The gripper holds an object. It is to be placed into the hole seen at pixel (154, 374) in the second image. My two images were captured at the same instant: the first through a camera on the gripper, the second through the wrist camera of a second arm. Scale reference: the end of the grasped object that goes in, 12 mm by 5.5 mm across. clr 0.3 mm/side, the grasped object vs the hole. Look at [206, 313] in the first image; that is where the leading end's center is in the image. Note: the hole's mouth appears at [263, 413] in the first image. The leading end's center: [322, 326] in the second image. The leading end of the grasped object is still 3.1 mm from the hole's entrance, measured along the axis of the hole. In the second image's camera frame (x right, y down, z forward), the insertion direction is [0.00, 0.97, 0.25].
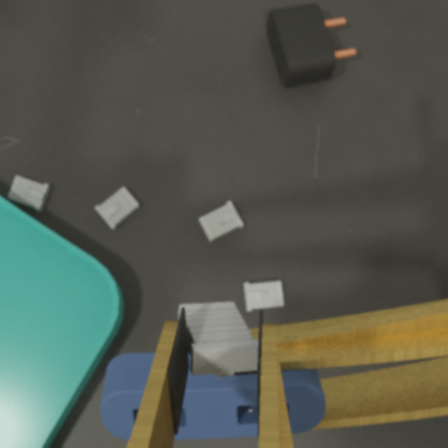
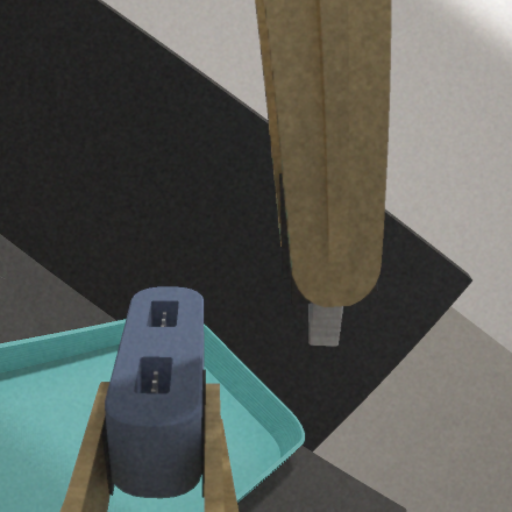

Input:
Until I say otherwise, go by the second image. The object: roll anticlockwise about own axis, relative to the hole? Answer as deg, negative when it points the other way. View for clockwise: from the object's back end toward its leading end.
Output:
-6.1

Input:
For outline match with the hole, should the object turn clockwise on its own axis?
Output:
No

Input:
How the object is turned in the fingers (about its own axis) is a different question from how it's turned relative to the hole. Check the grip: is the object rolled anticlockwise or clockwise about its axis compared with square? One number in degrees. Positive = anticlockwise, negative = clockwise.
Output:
-6.1

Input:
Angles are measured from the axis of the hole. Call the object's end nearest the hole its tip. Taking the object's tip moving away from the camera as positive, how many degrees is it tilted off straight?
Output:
12.2°

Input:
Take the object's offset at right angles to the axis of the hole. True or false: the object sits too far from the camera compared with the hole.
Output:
True

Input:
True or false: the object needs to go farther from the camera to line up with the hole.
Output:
False
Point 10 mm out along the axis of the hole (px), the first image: [267, 441]
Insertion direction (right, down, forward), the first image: [-0.13, -0.25, 0.96]
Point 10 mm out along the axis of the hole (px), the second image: [152, 324]
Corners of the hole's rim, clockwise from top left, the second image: [140, 356], [173, 357], [169, 394], [133, 393]
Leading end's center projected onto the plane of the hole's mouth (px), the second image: [321, 340]
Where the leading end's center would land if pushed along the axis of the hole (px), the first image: [205, 306]
